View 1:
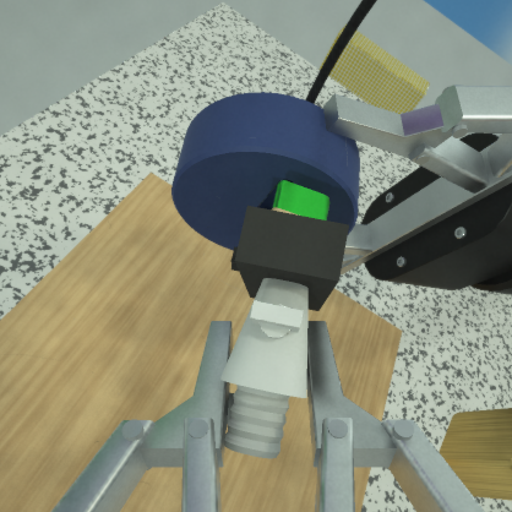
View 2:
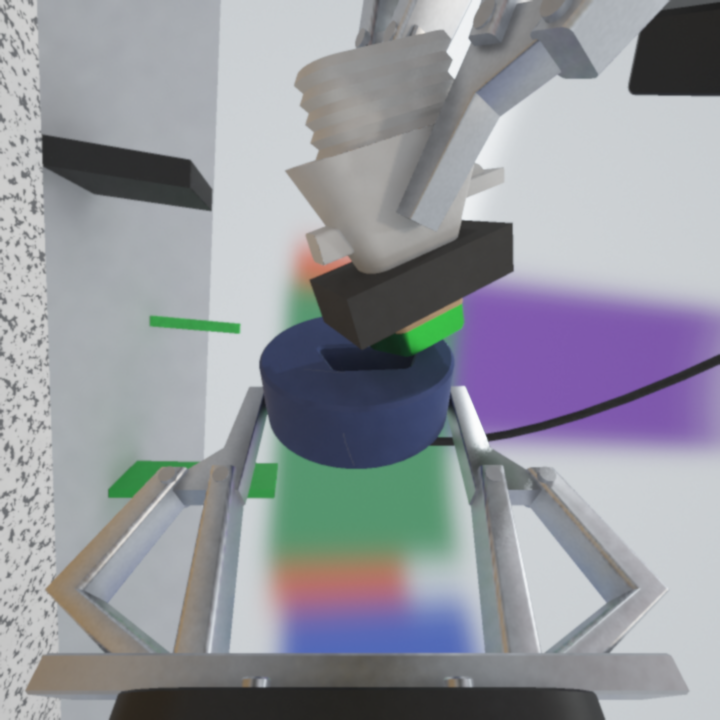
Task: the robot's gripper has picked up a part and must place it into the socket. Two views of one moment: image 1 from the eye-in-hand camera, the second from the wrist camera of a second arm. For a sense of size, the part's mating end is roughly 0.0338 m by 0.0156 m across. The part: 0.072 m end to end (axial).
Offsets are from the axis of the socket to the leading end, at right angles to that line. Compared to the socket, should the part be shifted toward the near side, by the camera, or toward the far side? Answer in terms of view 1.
Toward the far side, 16.2 mm.
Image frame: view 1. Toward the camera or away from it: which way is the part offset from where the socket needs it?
Toward
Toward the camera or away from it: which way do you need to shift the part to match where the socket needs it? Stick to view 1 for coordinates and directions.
Away
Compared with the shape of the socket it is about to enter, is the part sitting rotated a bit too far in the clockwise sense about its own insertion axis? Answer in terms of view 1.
No
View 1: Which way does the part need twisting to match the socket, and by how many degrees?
Clockwise, 25.1°
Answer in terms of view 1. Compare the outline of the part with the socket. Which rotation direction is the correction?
Clockwise
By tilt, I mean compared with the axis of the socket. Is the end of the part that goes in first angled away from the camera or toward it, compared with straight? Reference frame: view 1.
toward
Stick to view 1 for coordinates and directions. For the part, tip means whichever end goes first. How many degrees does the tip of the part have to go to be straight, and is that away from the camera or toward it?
13.4°, away from the camera
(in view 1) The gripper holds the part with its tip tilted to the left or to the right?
The tip is tilted to the right.
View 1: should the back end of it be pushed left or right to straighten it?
right
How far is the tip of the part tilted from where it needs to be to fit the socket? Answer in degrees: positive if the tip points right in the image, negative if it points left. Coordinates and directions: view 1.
+4.8°
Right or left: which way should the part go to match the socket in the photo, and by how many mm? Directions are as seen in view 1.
Left, 6.7 mm
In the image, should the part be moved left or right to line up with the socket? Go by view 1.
Left
